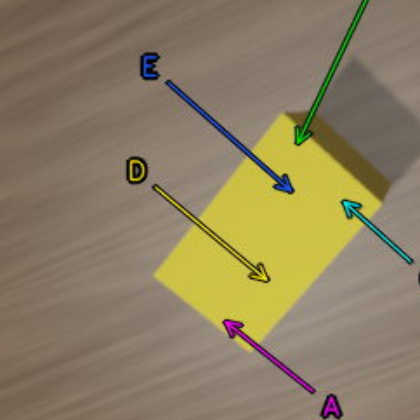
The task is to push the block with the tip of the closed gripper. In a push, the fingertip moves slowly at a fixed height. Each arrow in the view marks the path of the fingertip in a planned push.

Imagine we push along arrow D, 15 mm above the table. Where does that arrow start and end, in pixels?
From [155, 187] to [266, 279]

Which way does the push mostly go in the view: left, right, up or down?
right

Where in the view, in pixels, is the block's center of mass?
[283, 224]

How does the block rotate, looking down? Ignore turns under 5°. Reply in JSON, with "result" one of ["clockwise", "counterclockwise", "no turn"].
{"result": "counterclockwise"}
